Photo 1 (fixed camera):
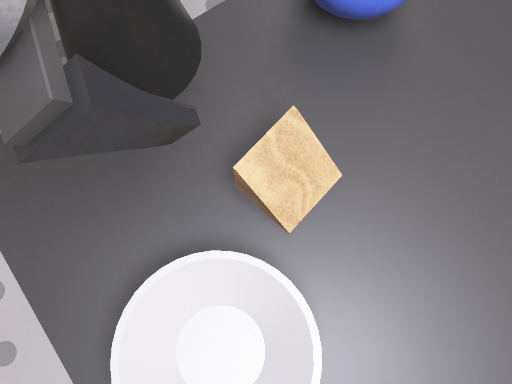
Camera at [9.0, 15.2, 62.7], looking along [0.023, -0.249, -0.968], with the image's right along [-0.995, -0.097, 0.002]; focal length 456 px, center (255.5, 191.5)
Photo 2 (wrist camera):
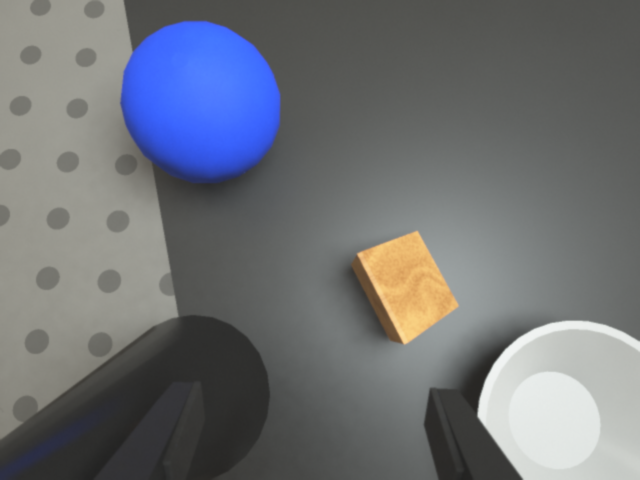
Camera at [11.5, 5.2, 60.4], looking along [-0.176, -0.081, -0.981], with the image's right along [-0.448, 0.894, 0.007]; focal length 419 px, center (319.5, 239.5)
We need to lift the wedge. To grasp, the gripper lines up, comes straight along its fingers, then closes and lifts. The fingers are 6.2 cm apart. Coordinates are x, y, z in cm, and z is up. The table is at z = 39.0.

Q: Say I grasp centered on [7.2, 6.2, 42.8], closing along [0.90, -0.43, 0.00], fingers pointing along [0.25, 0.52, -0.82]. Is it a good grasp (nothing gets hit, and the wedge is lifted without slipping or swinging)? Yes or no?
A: No
